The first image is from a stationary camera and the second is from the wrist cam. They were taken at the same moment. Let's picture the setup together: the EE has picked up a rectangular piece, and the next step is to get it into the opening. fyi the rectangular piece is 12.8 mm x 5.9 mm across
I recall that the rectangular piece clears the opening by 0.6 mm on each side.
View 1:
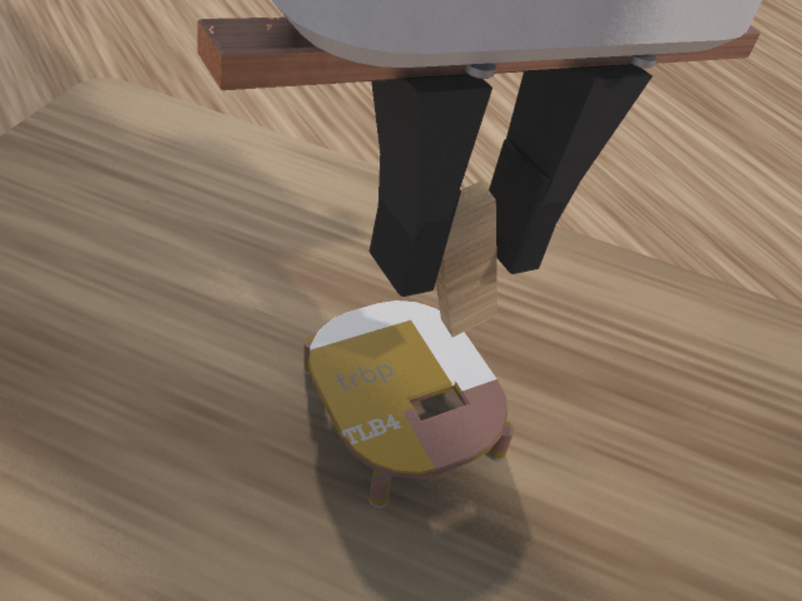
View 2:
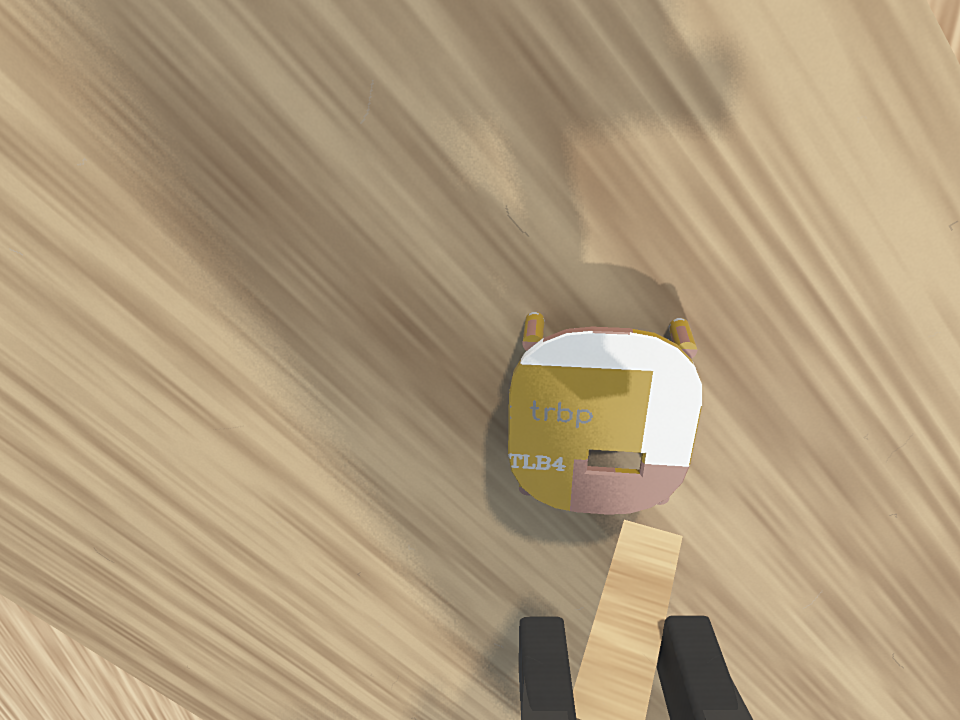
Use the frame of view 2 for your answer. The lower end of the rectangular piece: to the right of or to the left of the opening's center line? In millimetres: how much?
Right, 6.5 mm
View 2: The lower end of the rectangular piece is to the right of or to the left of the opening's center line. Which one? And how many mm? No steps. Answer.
Right, 6.5 mm
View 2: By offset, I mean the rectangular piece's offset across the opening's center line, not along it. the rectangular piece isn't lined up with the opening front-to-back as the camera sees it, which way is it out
forward, toward the camera
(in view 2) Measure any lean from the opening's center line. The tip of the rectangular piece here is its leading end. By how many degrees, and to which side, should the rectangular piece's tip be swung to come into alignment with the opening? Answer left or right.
17.0 degrees, left
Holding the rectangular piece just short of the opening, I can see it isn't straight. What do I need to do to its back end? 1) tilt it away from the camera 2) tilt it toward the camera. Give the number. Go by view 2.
2
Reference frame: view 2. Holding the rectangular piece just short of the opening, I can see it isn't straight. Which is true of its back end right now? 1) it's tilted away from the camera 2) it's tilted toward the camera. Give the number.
1
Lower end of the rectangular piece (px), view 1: (469, 317)
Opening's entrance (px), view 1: (438, 401)
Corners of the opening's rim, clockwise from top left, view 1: (409, 398), (454, 383), (467, 403), (421, 419)
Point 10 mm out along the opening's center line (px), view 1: (443, 378)
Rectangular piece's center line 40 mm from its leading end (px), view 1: (461, 219)
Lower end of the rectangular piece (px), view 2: (651, 536)
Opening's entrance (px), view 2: (614, 463)
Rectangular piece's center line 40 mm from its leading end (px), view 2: (608, 707)
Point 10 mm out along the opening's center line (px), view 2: (617, 489)
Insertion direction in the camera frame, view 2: [0.11, -0.52, 0.85]
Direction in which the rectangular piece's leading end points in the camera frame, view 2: [0.39, -0.56, 0.73]
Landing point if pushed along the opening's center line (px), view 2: (639, 455)
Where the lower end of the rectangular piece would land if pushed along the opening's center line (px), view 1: (452, 386)
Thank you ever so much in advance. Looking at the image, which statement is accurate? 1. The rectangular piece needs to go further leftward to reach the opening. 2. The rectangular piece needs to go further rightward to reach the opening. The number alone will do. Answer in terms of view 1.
1
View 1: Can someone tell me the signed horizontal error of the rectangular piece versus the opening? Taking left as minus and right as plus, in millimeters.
+2.8 mm
